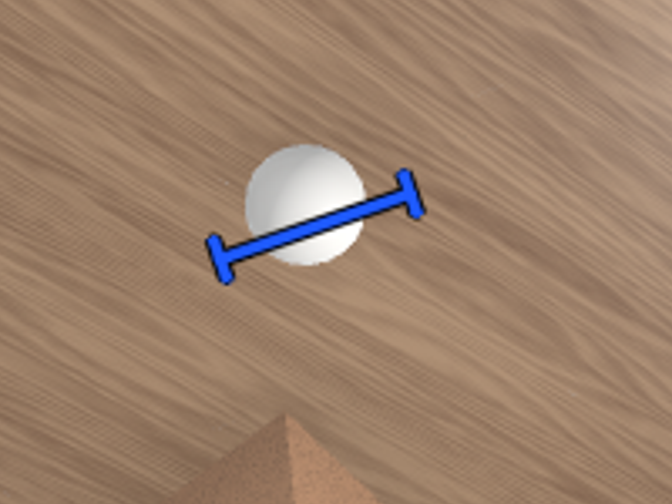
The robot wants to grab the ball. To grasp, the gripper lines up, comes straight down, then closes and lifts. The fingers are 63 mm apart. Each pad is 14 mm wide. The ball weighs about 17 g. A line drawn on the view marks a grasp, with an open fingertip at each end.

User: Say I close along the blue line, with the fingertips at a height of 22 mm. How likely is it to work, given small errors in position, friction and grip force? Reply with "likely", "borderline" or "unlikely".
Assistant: likely
